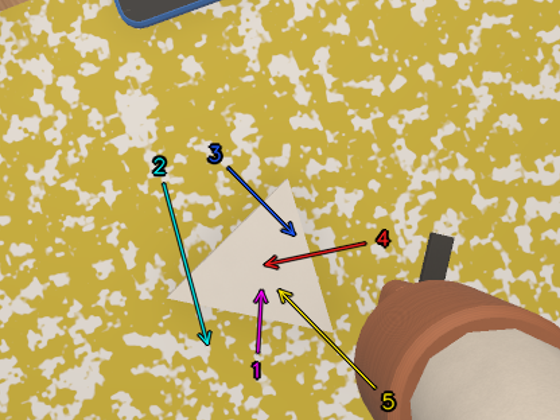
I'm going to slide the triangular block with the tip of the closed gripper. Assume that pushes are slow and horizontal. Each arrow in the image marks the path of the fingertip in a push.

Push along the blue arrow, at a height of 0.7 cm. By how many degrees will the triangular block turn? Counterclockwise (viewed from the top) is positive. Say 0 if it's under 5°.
-31
